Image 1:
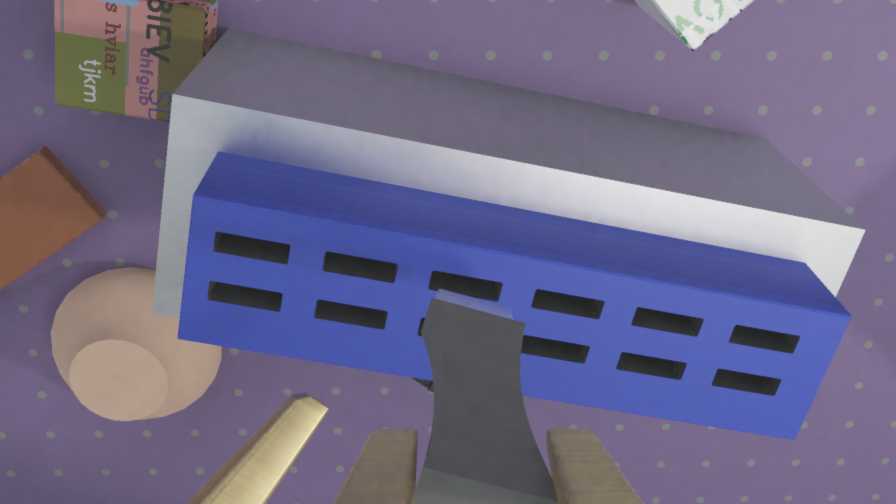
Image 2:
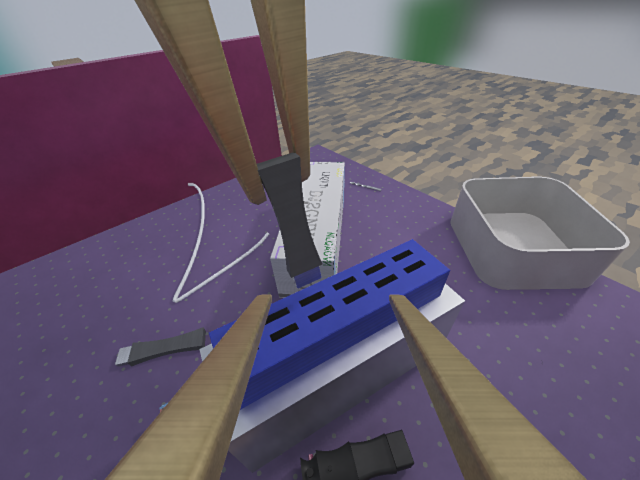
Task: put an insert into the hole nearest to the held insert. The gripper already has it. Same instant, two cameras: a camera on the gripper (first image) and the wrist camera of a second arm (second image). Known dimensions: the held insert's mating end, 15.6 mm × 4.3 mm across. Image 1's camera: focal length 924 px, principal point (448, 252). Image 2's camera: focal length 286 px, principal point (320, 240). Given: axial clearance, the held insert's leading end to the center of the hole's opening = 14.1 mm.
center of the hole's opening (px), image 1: (465, 286)
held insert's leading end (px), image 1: (471, 306)
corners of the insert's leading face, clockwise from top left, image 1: (440, 288), (508, 307), (502, 324), (434, 306)
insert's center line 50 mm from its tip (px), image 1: (479, 421)
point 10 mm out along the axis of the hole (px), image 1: (467, 307)
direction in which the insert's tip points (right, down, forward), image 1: [0.00, -0.30, 0.95]
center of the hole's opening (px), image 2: (311, 298)
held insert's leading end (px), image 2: (308, 281)
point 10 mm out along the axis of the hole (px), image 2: (310, 288)
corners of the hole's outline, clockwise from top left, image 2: (298, 301), (321, 290), (325, 296), (301, 307)
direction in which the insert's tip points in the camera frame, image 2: [0.16, 0.78, 0.60]
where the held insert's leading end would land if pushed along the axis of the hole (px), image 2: (310, 295)
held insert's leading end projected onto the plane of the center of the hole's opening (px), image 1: (468, 276)
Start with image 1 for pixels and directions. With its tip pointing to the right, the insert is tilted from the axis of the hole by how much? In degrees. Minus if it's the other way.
1
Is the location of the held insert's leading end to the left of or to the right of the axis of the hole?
right
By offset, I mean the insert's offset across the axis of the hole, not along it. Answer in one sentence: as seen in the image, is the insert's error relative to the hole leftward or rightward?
Its error is rightward.
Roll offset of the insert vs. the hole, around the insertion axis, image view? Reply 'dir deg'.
cw 4
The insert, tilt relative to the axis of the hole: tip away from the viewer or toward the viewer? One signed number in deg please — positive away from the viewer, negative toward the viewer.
8
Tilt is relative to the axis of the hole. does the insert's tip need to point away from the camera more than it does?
no
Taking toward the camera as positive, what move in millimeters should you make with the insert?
-2.4 mm
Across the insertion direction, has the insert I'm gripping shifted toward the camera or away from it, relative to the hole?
It has shifted toward the camera.
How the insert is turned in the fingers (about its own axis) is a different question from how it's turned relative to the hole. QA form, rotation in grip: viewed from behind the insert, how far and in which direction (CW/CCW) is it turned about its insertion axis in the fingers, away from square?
16° CW
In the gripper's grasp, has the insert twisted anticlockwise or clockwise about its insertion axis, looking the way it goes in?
Clockwise
